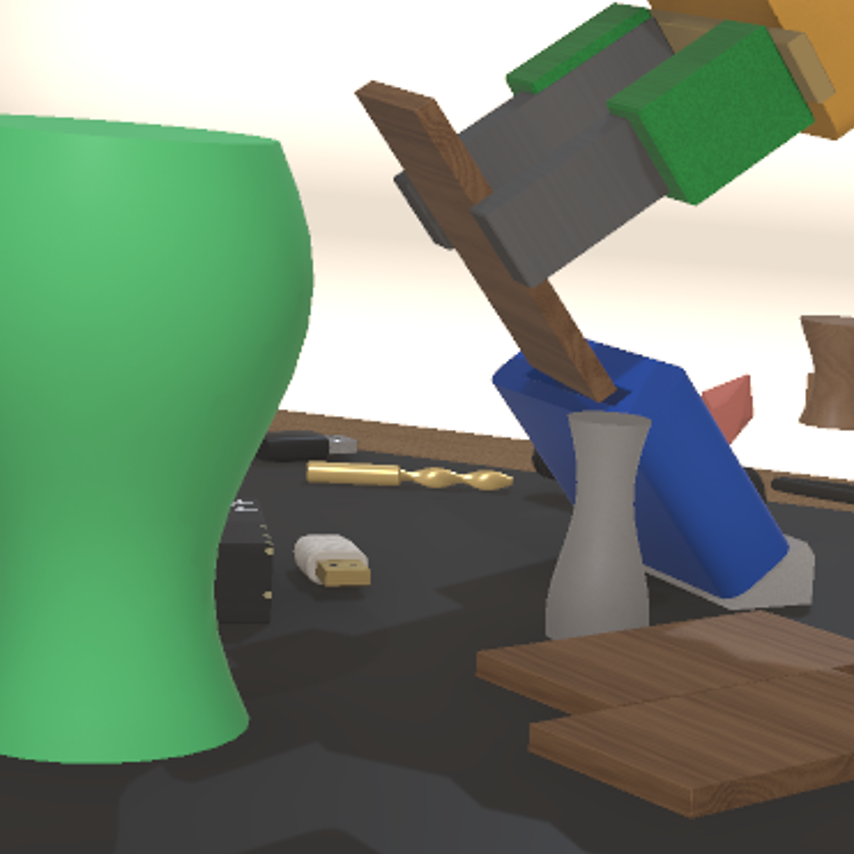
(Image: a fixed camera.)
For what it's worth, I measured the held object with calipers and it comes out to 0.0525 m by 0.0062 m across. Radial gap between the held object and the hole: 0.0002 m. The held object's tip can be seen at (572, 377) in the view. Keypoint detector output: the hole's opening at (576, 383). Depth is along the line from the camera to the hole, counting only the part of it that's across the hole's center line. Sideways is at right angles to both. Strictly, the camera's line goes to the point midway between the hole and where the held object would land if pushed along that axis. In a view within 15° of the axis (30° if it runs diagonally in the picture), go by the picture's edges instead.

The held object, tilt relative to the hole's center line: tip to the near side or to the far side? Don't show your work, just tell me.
Near side
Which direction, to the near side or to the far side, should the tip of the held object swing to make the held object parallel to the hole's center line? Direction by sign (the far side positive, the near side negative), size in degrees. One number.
2
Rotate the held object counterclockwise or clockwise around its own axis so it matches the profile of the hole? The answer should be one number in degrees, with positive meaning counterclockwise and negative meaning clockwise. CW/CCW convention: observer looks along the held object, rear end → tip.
7
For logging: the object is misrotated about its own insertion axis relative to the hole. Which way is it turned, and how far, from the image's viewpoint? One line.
clockwise 7 degrees
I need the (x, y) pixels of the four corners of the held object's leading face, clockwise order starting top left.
(530, 366), (548, 354), (617, 390), (599, 403)
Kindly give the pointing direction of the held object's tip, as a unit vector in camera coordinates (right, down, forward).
[0.42, 0.76, 0.50]
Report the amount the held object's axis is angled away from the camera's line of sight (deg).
69
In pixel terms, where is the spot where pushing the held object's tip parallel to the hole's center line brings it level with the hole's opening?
(577, 385)
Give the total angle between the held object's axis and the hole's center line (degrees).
2
